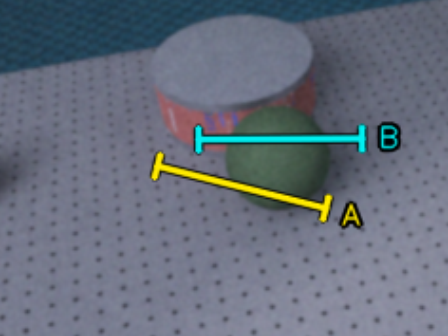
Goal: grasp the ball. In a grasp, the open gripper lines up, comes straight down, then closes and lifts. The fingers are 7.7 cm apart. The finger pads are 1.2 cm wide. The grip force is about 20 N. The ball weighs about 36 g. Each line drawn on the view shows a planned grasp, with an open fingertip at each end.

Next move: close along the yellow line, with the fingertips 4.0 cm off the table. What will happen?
The fingers miss it, and close on air.
